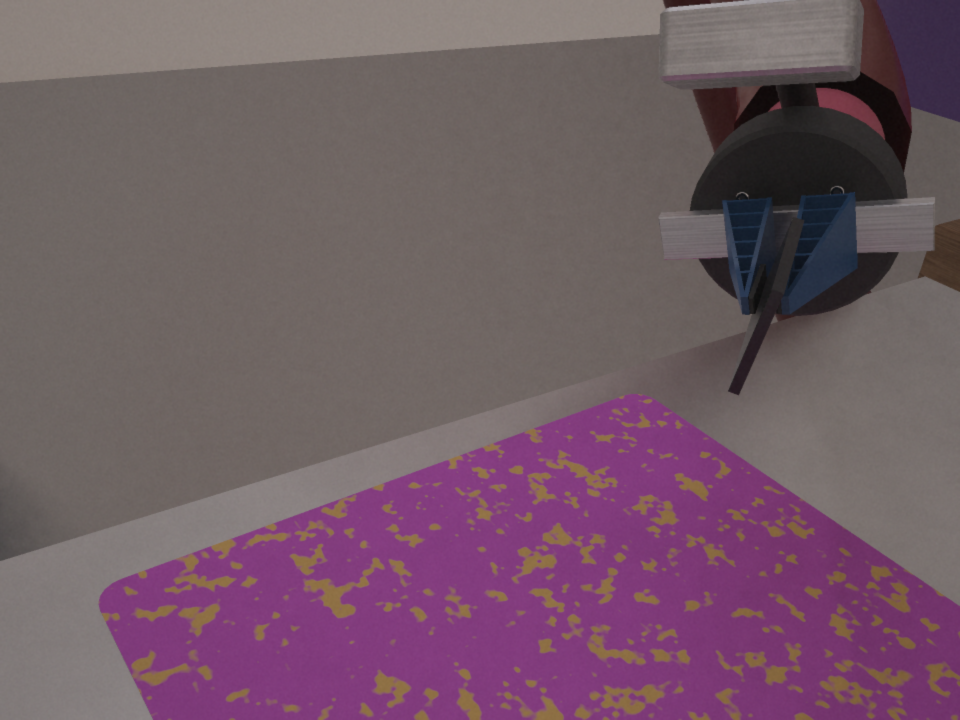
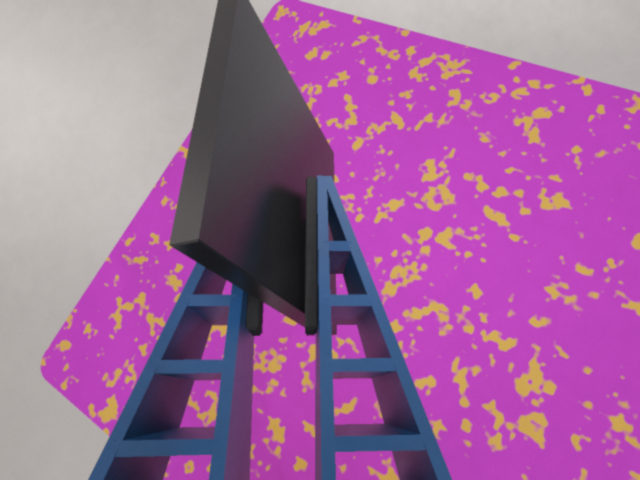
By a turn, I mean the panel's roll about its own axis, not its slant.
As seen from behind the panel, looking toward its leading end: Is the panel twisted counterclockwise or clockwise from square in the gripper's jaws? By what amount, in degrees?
24 deg counterclockwise
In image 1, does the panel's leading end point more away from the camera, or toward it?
toward
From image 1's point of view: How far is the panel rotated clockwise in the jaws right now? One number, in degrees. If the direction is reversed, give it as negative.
24
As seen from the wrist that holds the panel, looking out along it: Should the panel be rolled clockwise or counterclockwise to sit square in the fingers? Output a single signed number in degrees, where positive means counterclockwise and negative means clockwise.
-24
